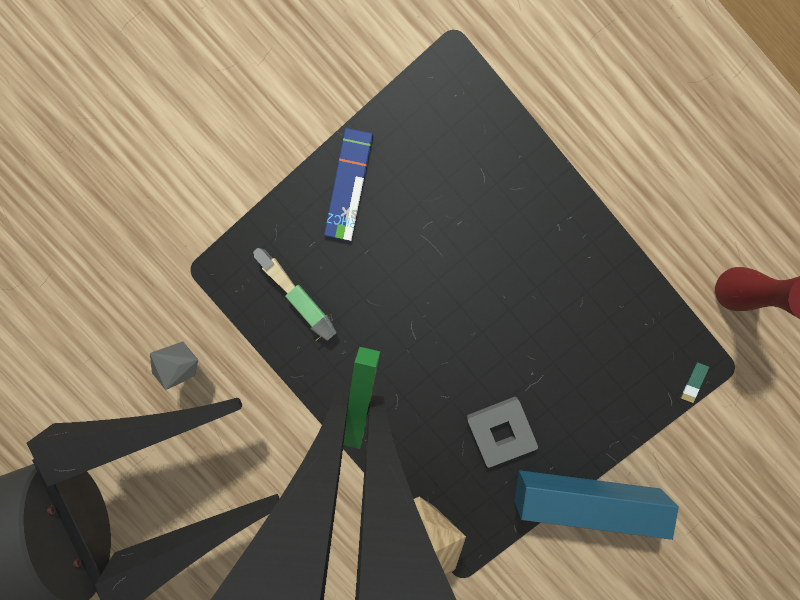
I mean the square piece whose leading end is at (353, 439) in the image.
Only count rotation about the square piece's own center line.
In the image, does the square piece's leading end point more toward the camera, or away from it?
Away
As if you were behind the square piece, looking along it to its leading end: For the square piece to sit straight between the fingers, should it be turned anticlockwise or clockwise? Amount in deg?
9° anticlockwise
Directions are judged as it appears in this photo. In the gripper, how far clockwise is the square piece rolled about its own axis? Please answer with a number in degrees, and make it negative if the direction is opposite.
9
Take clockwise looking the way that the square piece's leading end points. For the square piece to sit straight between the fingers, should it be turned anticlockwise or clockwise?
Anticlockwise
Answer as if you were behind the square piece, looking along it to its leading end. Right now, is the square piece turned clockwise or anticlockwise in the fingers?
Clockwise
